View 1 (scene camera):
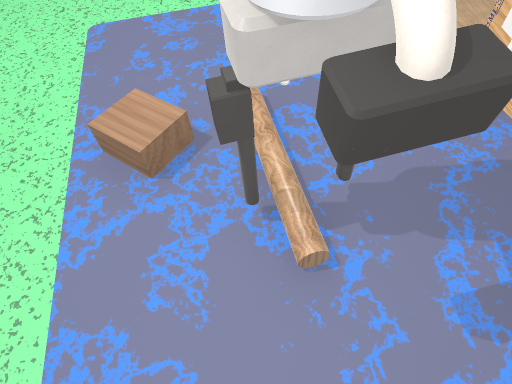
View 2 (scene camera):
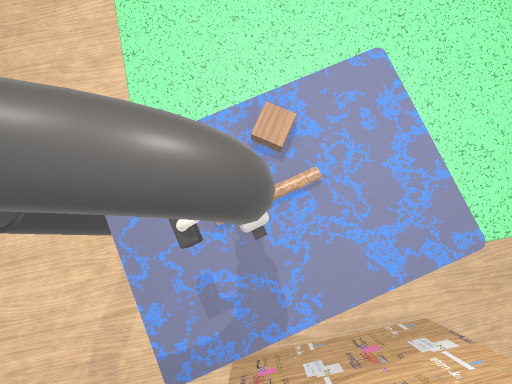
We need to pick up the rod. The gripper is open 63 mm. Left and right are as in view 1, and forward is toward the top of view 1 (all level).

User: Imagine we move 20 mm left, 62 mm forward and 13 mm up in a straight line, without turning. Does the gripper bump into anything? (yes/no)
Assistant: no
